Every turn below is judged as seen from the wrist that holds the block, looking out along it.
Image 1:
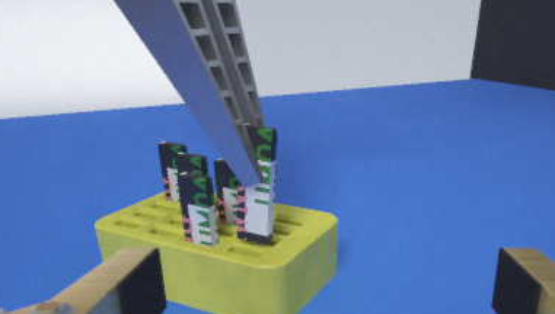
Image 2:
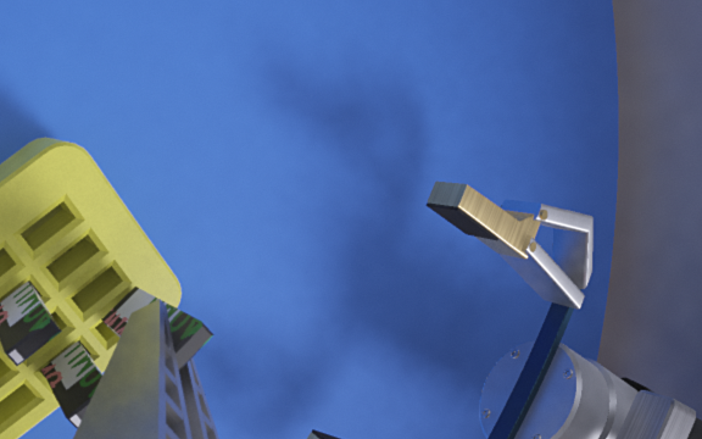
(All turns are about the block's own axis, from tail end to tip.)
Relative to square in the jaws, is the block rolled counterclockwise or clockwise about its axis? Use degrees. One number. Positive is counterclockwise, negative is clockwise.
+5
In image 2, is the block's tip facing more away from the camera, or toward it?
Away
